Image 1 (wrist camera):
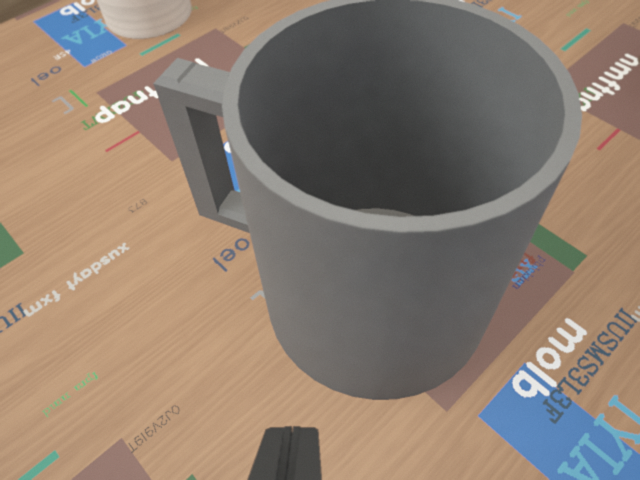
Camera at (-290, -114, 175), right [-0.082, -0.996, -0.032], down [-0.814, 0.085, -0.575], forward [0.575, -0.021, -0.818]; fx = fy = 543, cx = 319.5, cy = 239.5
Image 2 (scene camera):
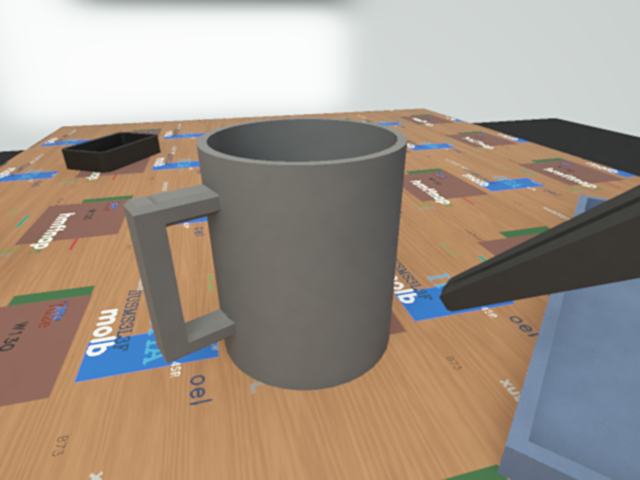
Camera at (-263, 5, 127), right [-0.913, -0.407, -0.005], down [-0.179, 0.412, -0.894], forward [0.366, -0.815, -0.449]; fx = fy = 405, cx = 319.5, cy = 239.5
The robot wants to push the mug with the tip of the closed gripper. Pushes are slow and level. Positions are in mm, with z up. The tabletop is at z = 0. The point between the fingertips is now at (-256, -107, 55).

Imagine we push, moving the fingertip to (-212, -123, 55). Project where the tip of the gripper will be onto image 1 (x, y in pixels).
(344, 260)

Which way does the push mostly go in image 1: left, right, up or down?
up

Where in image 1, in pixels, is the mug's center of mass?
(364, 222)

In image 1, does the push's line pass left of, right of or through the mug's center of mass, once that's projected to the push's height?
Through it

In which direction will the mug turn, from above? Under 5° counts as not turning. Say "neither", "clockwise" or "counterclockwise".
neither
